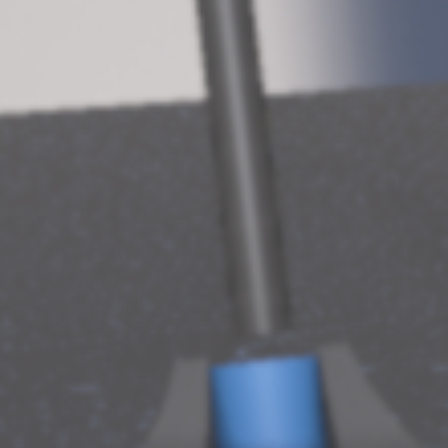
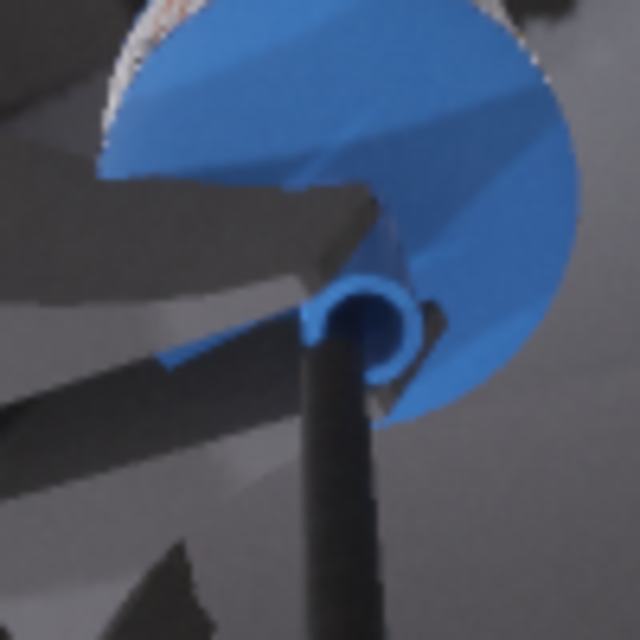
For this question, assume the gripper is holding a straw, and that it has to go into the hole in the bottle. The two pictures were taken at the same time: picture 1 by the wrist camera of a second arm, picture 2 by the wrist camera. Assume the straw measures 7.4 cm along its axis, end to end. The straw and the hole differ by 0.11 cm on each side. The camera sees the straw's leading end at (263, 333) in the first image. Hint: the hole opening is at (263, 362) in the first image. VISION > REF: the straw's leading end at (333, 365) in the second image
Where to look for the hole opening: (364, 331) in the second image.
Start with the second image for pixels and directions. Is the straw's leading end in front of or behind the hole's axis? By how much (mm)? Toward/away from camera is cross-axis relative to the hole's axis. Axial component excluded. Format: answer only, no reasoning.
2 mm behind

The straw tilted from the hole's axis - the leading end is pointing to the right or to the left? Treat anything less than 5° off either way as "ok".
ok

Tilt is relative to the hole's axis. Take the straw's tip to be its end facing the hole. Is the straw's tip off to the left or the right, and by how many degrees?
The right, 2.8°

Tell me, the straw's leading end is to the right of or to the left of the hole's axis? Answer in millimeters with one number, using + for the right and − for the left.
-4

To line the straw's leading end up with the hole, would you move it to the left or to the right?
right
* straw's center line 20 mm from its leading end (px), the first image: (241, 148)
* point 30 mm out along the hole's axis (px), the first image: (235, 95)
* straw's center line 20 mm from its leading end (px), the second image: (337, 459)
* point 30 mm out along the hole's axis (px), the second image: (391, 469)
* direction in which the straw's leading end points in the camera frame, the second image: [-0.04, -0.49, 0.87]
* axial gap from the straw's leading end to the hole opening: 3 mm
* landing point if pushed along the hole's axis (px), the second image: (331, 352)
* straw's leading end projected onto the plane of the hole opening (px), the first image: (266, 361)

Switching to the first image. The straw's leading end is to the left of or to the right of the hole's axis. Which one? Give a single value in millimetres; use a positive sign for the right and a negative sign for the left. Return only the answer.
0
